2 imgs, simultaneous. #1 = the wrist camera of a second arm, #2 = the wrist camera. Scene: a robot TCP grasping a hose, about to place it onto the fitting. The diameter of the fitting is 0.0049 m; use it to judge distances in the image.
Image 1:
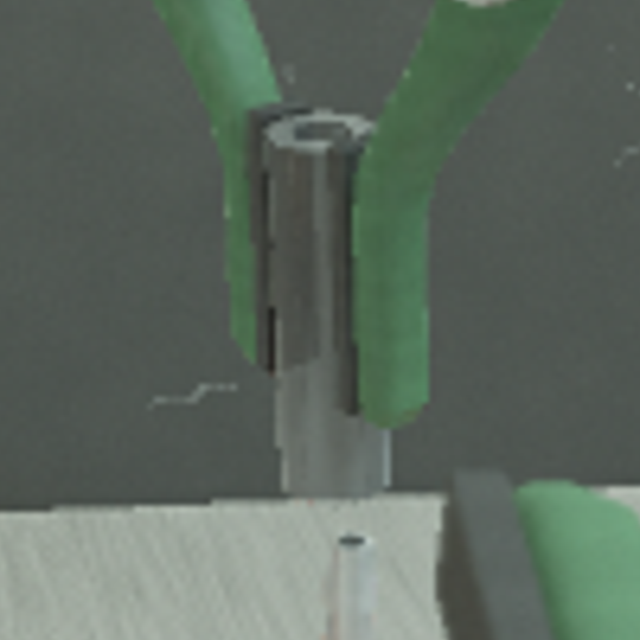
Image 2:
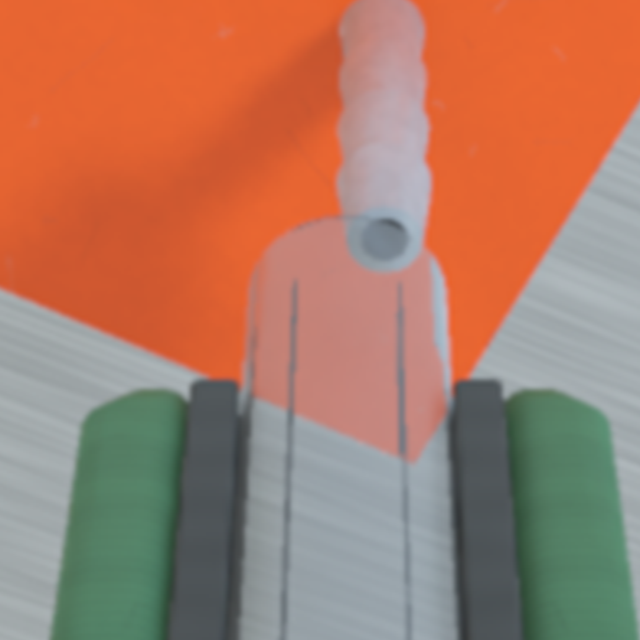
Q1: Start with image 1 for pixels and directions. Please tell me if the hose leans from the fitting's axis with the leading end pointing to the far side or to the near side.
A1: far side
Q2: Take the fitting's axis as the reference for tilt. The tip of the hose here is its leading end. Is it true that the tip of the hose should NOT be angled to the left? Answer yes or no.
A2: no
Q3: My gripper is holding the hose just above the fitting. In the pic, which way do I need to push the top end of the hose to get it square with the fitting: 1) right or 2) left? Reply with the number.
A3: 1
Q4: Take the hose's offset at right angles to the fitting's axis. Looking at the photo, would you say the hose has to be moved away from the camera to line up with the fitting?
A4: No
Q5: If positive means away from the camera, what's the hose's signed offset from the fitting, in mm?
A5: +1 mm
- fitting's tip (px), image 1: (351, 541)
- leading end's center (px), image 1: (336, 484)
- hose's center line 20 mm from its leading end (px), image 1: (327, 271)
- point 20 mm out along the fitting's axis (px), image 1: (354, 324)
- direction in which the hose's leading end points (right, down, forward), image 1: [0.07, 0.95, 0.29]
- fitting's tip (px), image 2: (384, 239)
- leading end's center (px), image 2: (347, 294)
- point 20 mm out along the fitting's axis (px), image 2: (387, 477)
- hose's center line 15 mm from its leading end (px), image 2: (346, 497)
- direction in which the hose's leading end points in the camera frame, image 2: [-0.02, -0.48, 0.88]
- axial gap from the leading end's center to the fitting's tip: 5 mm
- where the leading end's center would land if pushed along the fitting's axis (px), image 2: (347, 245)
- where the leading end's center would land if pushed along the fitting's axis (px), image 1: (335, 534)
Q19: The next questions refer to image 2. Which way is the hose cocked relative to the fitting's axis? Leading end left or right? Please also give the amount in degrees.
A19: 0 deg
